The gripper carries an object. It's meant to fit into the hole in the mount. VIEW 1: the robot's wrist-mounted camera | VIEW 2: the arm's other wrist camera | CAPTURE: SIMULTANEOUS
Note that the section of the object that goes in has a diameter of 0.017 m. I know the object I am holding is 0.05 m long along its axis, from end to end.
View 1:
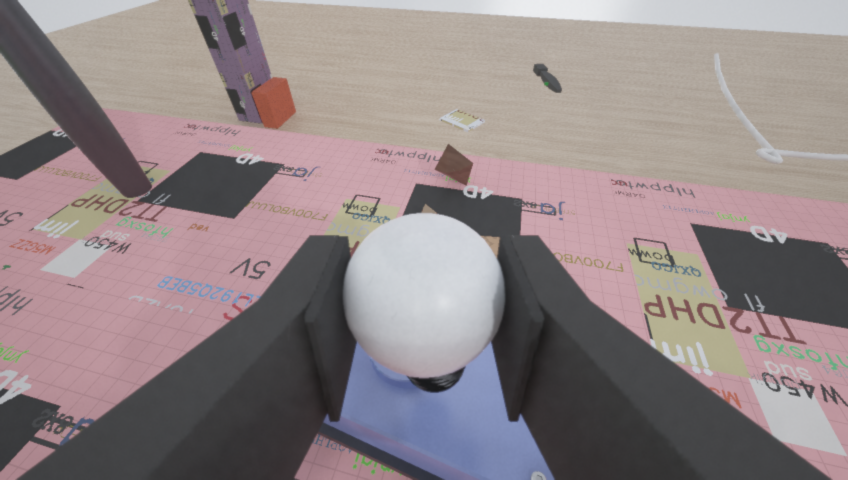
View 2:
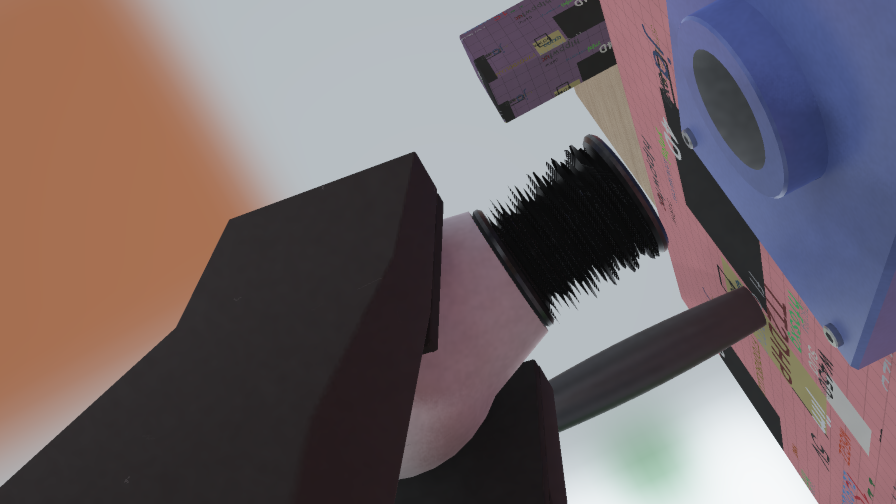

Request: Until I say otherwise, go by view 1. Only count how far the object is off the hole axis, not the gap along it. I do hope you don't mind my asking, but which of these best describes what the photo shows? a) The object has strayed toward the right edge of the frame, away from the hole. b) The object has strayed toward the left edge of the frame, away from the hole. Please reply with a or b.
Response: a
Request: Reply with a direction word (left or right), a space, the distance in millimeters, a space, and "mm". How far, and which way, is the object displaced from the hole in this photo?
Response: right 7.8 mm
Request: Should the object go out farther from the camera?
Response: Yes
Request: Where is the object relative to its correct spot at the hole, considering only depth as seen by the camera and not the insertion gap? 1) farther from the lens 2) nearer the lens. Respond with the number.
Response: 2
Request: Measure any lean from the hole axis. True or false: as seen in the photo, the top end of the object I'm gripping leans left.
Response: True
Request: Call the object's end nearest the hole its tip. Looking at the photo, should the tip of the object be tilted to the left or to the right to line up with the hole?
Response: To the left.
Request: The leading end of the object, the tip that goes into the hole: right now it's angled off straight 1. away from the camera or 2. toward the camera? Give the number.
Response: 1
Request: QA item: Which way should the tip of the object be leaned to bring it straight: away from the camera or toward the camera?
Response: The tip should be leaned 4° toward the camera.
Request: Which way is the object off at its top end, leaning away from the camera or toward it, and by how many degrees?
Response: Toward the camera, 4°
